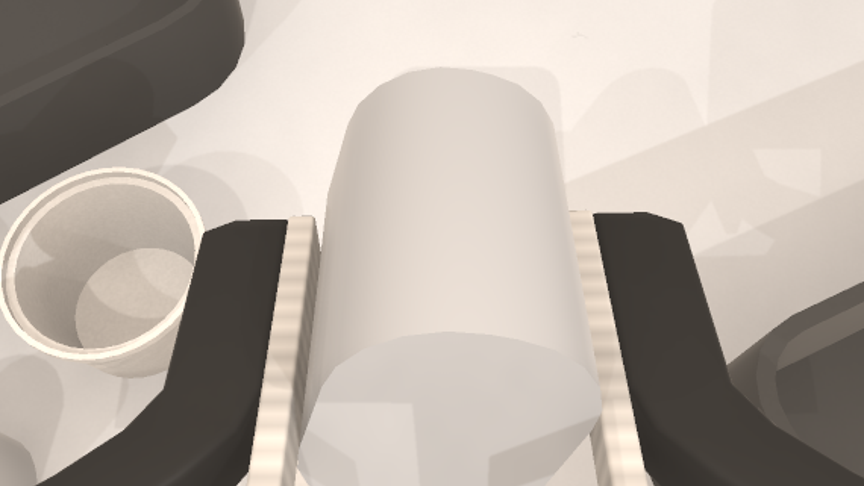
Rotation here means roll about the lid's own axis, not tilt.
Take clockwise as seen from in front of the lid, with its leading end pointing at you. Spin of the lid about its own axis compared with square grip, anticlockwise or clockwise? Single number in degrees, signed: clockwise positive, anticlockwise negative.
-18
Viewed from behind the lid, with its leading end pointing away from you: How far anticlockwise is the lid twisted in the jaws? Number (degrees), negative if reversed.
-18
